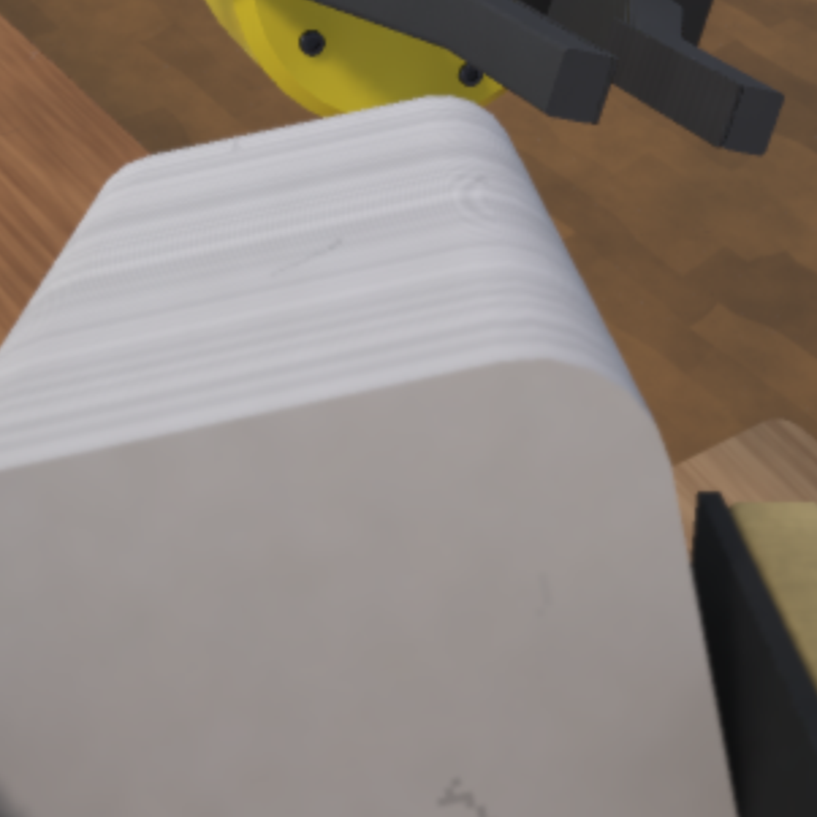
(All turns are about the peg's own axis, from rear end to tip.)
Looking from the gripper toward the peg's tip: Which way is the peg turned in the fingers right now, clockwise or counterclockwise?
counterclockwise
